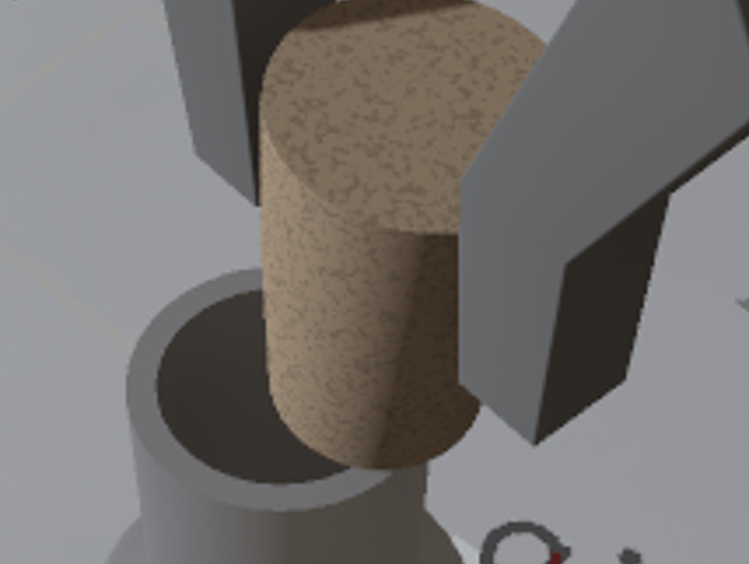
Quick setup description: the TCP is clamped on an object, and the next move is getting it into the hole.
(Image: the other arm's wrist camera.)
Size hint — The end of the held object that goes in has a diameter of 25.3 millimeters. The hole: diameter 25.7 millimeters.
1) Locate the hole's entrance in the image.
(281, 382)

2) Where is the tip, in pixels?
(376, 377)

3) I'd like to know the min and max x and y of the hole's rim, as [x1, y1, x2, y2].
[156, 288, 405, 484]

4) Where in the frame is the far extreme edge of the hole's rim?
(285, 288)

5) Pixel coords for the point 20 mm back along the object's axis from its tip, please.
(397, 256)

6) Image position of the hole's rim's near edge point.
(277, 484)

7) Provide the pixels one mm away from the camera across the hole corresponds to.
7.7

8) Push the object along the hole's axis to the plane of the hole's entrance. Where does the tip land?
(376, 385)

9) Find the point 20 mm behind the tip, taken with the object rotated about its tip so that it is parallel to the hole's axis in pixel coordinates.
(383, 244)

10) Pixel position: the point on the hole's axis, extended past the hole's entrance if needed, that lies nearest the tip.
(281, 375)

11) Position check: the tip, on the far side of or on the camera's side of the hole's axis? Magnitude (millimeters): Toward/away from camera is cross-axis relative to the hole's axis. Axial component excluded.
0.1 mm to the camera's side

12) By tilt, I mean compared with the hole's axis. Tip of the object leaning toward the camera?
No

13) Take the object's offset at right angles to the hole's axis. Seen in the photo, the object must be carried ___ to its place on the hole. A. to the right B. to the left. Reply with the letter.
B

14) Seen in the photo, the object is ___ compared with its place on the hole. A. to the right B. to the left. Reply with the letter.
A

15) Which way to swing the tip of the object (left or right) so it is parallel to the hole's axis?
right
